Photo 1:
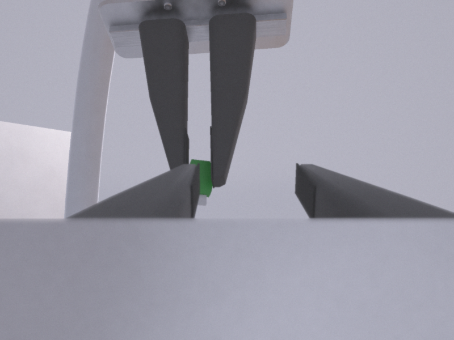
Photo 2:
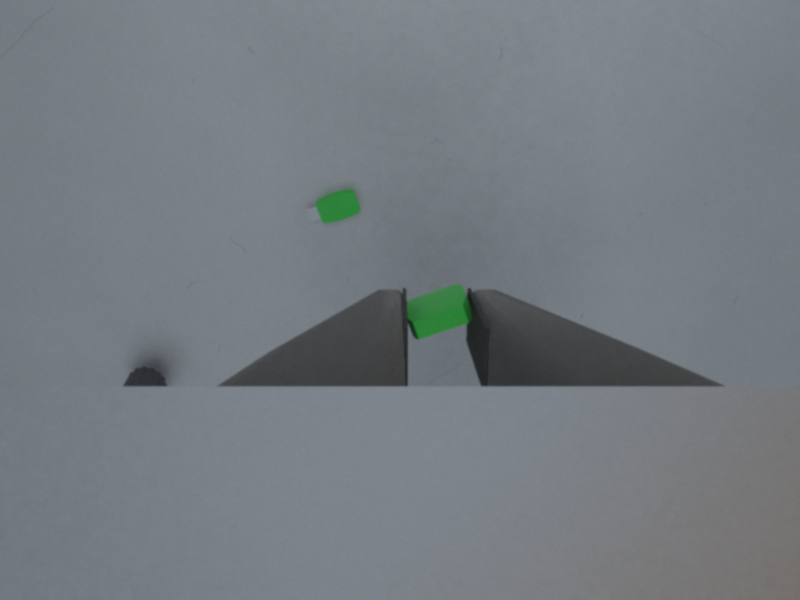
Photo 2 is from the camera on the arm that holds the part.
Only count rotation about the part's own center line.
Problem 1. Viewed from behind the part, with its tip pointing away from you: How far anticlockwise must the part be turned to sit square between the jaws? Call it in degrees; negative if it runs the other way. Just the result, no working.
-19

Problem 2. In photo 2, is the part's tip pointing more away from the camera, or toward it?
away

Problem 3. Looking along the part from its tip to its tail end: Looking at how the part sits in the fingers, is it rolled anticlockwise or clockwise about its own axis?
clockwise
